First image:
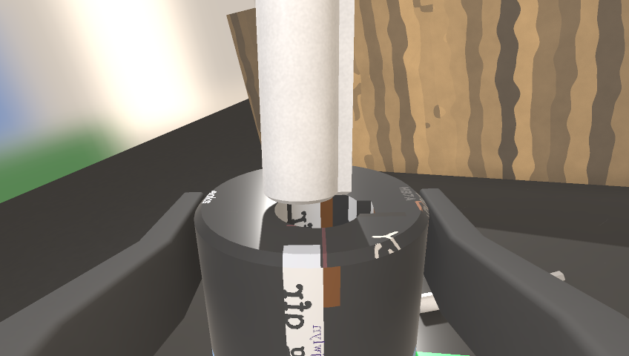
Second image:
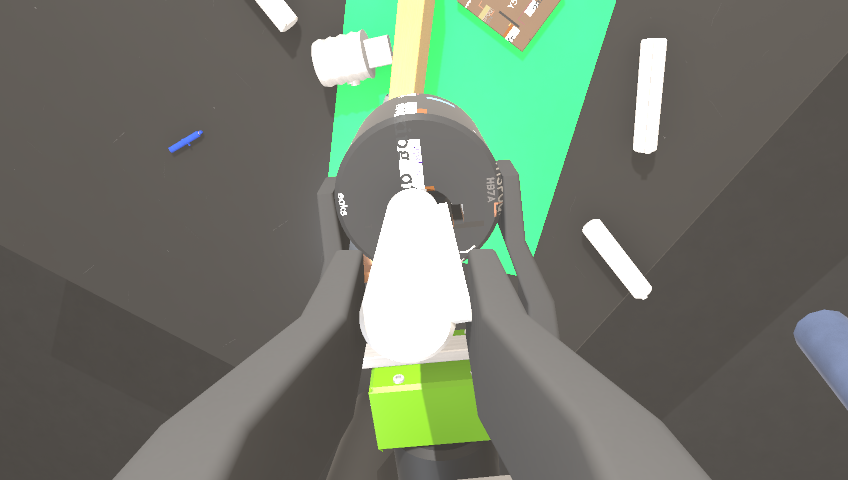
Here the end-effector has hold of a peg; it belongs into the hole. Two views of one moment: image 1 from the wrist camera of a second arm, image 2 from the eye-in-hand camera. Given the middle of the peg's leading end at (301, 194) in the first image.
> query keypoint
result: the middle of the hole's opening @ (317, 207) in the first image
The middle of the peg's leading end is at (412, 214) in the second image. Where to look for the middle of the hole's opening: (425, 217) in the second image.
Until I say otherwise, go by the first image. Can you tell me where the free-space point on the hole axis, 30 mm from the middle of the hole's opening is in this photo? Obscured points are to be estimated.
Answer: (316, 93)
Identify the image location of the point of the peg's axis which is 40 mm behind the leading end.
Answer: (298, 38)
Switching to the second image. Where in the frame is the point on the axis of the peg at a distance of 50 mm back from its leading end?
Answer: (410, 254)
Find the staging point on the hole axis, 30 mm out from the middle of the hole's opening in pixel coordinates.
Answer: (426, 248)
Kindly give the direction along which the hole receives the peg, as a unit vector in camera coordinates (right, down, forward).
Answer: [-0.01, -0.39, 0.92]
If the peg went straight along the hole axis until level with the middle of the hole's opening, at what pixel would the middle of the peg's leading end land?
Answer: (413, 211)
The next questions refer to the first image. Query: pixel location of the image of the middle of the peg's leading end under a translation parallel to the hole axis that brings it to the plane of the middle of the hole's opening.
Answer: (301, 203)
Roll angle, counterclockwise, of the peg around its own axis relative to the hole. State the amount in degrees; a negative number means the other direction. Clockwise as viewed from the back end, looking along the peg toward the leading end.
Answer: 4
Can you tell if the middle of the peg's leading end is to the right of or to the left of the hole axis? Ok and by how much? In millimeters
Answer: left, 4.4 mm
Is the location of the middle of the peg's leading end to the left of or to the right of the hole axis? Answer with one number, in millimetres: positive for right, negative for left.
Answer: -4.4
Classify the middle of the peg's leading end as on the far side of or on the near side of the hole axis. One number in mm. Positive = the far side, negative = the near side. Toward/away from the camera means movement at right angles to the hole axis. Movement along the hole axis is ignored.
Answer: 2.9
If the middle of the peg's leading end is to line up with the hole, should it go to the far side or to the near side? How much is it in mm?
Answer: near side, 2.9 mm
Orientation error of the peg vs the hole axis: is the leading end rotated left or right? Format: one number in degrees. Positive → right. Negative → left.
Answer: -1
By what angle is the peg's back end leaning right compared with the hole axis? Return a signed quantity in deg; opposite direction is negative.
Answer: 1
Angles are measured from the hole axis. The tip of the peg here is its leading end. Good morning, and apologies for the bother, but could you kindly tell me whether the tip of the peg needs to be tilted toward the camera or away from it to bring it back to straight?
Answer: Away
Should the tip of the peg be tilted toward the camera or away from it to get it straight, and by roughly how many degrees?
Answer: Away from the camera, 6°
